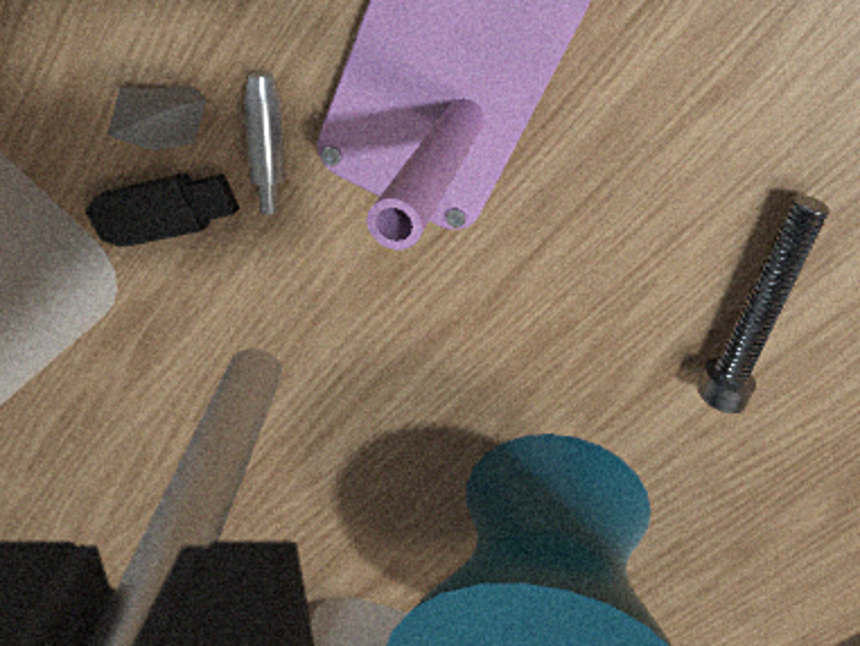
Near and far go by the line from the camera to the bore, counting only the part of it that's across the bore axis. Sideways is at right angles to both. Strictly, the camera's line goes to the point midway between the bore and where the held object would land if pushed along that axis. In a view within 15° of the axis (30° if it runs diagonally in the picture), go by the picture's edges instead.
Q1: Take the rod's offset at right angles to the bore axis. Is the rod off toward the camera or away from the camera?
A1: toward the camera

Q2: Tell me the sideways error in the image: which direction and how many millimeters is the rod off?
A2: Left, 4 mm

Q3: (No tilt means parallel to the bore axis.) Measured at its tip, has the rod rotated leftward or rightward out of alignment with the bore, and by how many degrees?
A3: Leftward, 9.2°

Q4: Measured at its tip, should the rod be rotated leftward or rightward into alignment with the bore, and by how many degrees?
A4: Rightward, 9.2°
